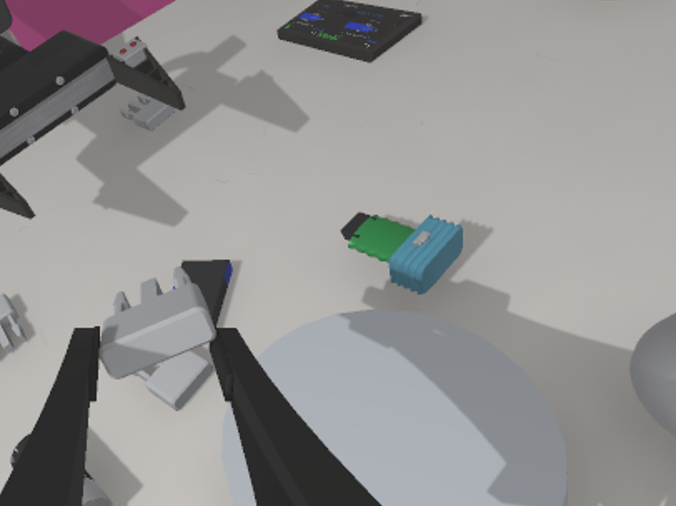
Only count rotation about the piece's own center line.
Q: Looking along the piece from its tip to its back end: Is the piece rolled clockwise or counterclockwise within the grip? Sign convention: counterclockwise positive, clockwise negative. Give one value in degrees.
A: -25
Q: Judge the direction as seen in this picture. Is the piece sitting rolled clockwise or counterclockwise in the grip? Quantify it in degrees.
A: counterclockwise, 25 degrees
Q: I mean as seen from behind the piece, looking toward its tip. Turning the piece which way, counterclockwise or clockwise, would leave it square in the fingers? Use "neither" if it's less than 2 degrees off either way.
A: clockwise
